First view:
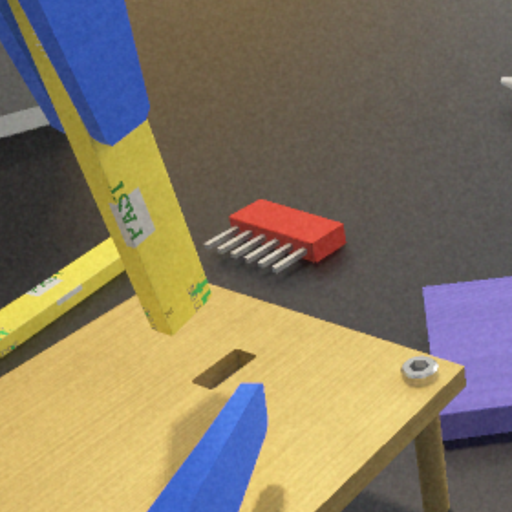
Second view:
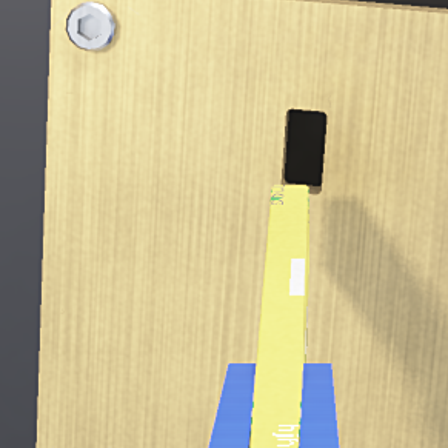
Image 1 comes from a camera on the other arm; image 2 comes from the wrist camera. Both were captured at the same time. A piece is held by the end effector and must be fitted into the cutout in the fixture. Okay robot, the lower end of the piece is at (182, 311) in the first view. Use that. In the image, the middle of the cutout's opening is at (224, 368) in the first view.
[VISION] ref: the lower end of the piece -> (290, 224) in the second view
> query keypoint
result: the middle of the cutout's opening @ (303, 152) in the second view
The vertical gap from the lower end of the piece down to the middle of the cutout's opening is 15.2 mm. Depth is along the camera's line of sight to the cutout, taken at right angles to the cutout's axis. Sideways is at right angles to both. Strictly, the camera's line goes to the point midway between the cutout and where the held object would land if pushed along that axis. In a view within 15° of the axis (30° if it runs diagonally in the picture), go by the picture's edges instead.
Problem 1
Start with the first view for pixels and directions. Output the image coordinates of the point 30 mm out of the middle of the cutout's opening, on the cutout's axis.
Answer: (188, 217)

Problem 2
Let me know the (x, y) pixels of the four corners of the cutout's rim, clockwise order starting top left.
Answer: (189, 381), (236, 347), (258, 355), (212, 390)

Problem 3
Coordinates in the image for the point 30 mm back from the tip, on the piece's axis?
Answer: (122, 164)

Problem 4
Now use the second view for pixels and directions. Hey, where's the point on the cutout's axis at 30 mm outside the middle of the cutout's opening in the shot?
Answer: (281, 213)

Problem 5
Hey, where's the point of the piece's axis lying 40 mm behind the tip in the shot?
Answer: (280, 406)

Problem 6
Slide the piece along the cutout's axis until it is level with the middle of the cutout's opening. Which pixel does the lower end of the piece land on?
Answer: (301, 192)

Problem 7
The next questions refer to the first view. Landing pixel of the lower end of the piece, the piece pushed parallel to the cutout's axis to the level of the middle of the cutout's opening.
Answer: (201, 385)

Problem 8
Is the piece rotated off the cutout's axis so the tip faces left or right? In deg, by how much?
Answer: right, 5°

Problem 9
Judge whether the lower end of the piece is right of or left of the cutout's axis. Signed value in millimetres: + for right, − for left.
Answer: -4.3

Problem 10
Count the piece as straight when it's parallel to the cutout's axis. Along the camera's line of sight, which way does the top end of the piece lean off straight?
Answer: Toward the camera

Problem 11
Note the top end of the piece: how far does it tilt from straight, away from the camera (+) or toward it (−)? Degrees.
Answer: -10°

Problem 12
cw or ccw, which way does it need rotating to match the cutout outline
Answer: cw

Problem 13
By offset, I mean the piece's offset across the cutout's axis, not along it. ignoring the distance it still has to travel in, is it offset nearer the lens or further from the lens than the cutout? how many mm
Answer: nearer the lens, 3.4 mm

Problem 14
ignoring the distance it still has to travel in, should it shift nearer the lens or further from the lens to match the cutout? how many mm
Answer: further from the lens, 3.4 mm

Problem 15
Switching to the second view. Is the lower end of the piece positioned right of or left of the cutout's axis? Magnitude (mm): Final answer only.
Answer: left, 0.4 mm
